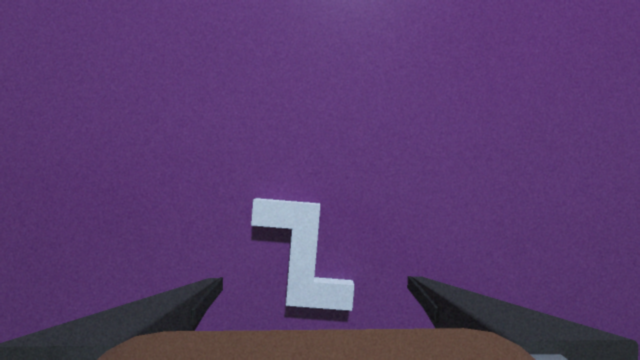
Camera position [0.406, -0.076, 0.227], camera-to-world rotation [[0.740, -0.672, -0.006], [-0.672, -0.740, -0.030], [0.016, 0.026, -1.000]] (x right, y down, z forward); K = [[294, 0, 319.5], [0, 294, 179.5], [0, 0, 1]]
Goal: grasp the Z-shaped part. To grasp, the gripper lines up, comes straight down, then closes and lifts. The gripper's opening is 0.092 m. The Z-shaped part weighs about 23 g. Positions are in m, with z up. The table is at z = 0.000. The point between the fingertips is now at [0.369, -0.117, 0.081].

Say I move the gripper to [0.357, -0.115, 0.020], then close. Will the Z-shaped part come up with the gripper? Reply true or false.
false

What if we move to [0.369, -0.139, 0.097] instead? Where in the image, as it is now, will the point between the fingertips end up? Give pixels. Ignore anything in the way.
[348, 332]

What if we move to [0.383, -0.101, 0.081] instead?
[314, 241]

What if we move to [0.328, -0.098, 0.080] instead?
[229, 310]

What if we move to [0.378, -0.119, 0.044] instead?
[328, 254]
